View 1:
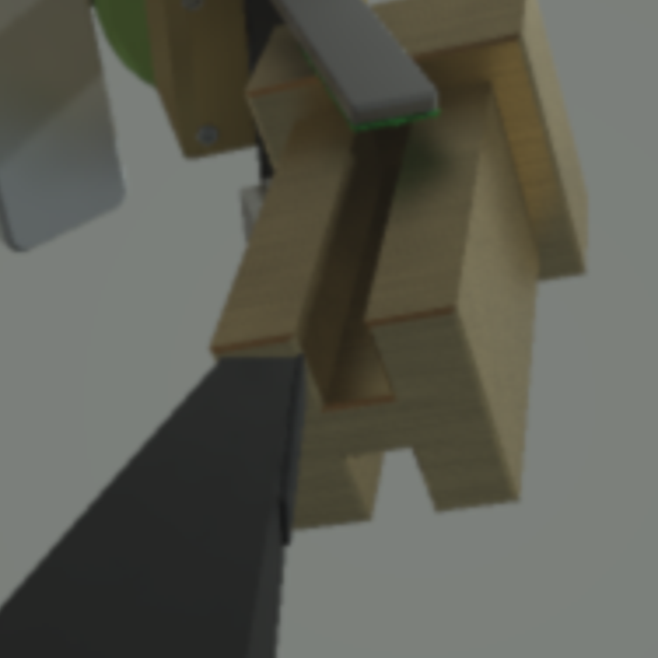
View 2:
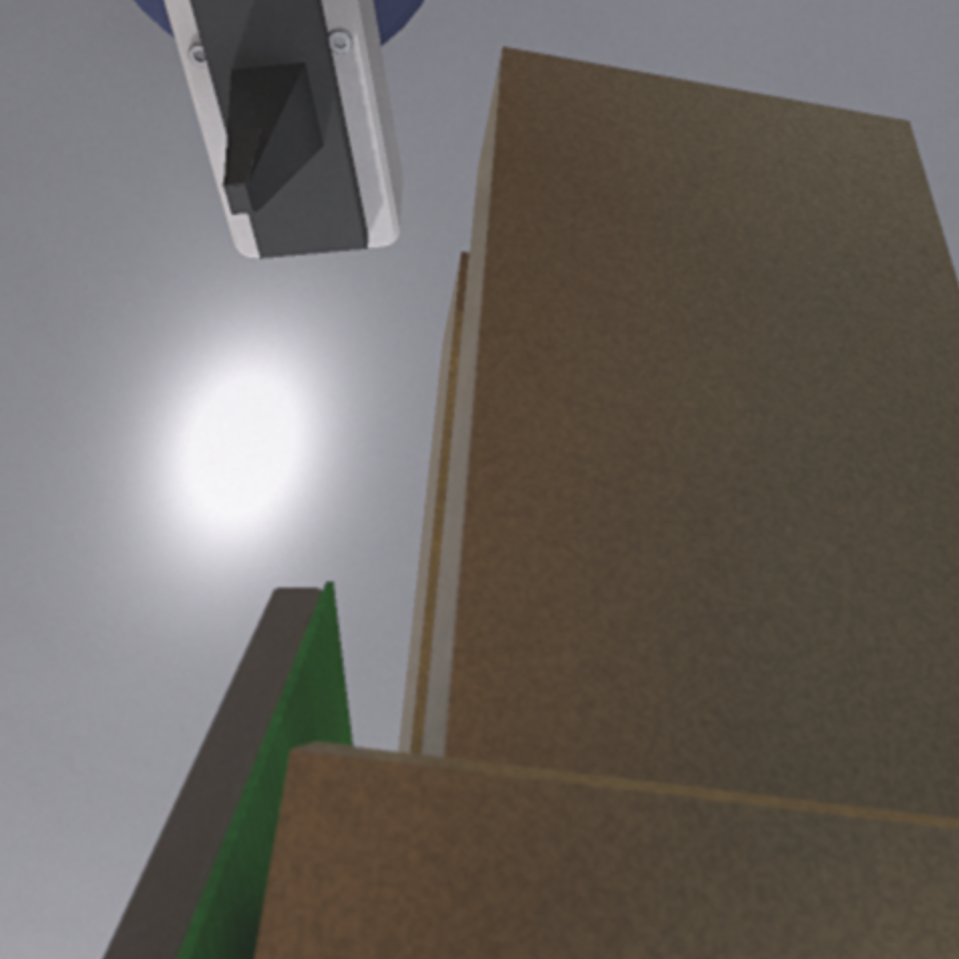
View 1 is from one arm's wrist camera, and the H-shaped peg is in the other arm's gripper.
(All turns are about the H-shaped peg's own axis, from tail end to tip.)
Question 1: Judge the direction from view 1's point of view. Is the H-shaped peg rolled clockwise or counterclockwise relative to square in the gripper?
counterclockwise
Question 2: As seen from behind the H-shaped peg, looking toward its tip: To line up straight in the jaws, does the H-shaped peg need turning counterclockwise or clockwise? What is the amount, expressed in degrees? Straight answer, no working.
14.5° counterclockwise
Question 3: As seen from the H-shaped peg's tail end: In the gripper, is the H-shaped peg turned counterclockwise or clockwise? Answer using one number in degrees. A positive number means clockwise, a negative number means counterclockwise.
14.5
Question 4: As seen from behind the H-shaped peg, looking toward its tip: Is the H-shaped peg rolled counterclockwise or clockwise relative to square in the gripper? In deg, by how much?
14.5° clockwise
